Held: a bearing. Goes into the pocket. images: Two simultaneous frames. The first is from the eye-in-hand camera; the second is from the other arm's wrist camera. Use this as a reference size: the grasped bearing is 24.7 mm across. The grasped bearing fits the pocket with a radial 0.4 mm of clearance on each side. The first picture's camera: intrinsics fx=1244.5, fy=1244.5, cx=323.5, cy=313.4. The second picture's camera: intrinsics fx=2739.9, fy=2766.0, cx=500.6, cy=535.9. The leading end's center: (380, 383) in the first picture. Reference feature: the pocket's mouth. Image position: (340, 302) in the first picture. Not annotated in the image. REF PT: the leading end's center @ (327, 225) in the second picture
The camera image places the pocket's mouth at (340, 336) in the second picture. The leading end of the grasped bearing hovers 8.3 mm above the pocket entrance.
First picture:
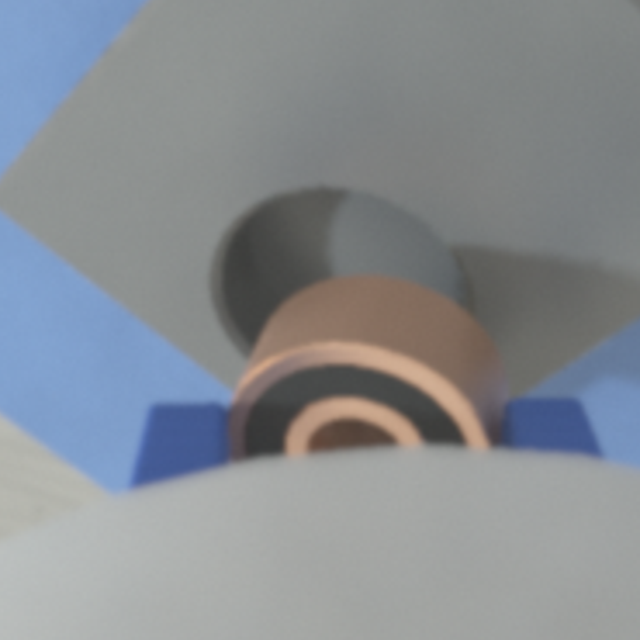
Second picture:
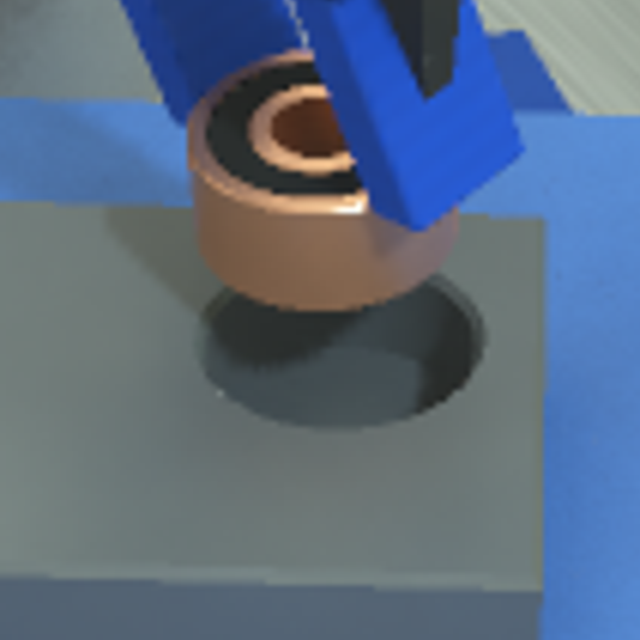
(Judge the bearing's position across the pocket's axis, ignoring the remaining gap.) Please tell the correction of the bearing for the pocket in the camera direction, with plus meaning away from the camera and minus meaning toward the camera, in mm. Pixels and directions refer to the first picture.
-2 mm
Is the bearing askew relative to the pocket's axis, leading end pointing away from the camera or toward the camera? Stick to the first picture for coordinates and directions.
away
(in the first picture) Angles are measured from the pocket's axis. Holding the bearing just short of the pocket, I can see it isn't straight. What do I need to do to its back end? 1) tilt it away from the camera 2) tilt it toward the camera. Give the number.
1
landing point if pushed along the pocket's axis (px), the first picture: (393, 331)
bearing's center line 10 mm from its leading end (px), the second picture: (321, 137)
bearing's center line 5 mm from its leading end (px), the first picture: (370, 415)
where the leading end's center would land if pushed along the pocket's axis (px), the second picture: (329, 296)
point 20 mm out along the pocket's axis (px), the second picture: (336, 157)
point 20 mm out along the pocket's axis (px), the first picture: (297, 435)
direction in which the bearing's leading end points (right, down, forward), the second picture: [0.00, 0.71, 0.70]
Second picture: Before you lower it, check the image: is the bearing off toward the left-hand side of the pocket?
Yes
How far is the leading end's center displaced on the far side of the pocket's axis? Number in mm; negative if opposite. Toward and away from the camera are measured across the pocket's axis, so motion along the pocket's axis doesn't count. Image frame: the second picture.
+6
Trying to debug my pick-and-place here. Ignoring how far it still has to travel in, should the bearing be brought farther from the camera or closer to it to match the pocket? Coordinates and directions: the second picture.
Closer
